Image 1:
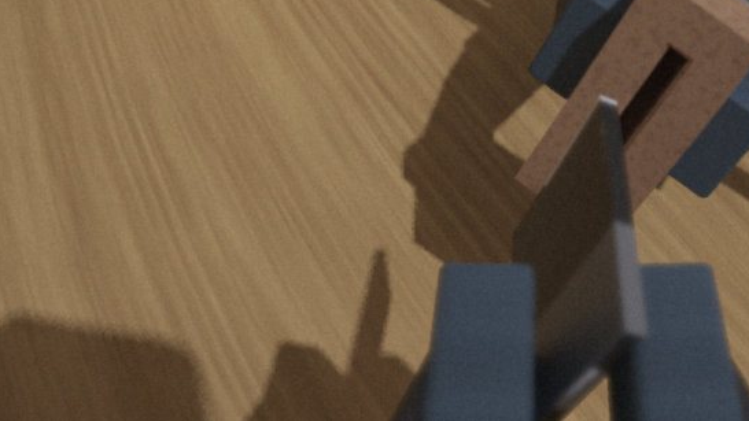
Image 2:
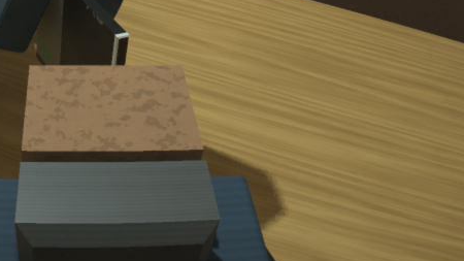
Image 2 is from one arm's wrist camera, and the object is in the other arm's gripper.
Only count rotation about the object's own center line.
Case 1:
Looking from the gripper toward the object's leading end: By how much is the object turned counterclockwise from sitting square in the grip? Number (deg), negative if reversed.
-24

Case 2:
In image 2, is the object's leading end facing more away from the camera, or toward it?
toward

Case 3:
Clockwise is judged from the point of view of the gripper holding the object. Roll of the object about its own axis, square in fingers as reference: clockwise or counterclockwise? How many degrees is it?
clockwise, 24°

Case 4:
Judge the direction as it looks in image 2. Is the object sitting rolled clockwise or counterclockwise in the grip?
counterclockwise
